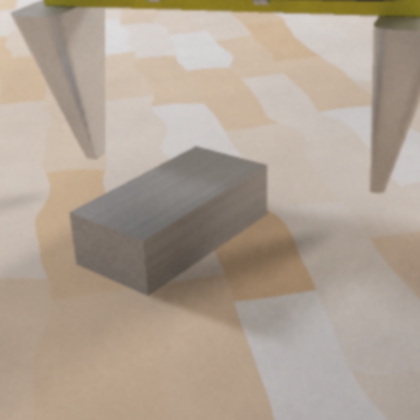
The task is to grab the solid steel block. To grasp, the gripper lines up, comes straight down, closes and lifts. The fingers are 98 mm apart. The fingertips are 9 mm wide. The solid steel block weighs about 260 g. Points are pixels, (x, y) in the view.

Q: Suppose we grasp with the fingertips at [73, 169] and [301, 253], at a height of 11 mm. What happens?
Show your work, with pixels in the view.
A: Way in: clear.
The fingers overlap it by 8 mm from their tips.
Width at the pads: 29 mm
Once gripped, the pads press on it head-on.
Weight: about 260 g
Center of mass: [174, 213], 1 mm horizontally from the middle of where it's gripped
The pads can hold that.
Answer: It's held firmly, and lifts cleanly.
